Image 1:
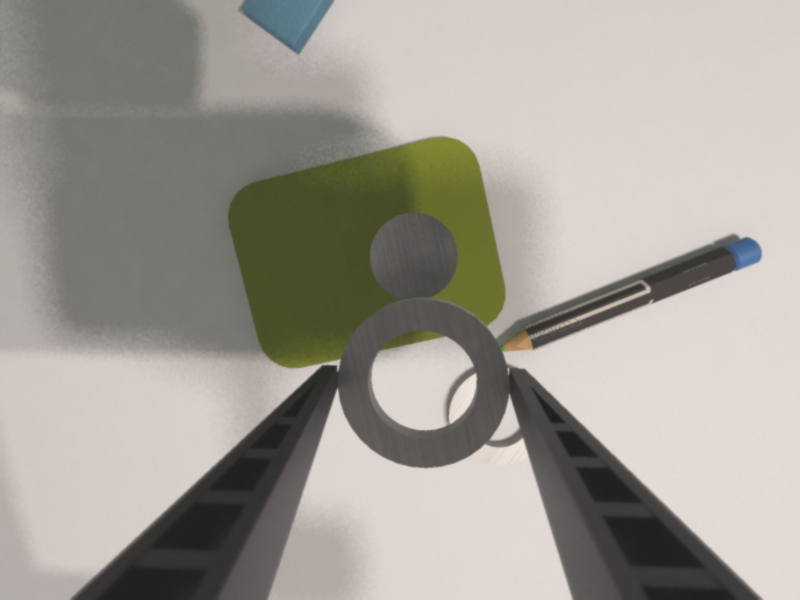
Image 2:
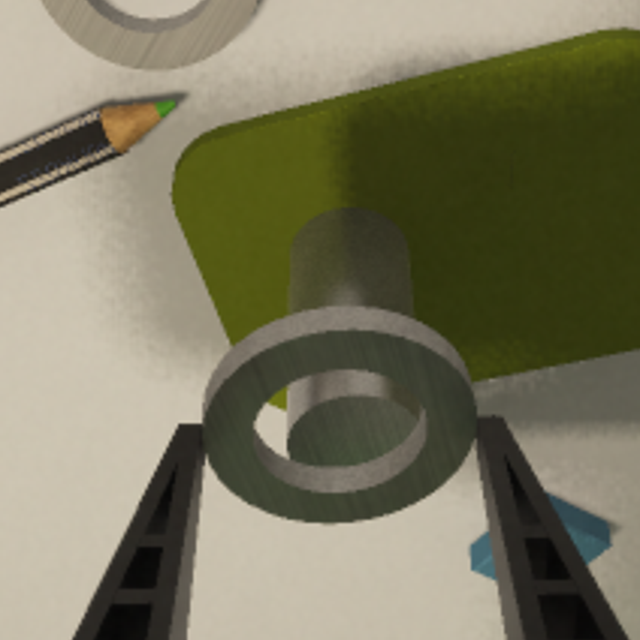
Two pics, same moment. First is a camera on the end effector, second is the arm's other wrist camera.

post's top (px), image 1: (413, 257)
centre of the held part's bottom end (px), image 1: (423, 379)
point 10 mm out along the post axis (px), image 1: (412, 257)
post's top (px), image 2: (356, 445)
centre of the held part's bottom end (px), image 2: (337, 409)
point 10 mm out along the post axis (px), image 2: (358, 494)
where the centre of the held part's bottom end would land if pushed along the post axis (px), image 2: (335, 318)
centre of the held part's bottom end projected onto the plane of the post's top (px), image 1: (423, 360)
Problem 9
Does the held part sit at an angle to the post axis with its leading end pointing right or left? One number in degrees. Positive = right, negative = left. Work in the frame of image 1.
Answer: 3
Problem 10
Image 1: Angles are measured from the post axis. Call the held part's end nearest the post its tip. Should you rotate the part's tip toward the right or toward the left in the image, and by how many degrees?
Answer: Toward the left, 3°
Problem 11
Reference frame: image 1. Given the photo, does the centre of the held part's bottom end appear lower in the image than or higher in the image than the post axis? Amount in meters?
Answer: 0.0249 m lower
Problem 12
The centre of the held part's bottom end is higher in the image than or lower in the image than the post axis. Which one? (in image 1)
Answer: lower
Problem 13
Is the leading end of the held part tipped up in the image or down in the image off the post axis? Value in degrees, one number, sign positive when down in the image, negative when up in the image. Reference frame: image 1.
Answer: 0
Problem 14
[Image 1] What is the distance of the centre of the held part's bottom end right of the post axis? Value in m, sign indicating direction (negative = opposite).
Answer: 0.0025
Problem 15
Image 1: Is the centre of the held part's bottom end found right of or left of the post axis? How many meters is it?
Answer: 0.0025 m right
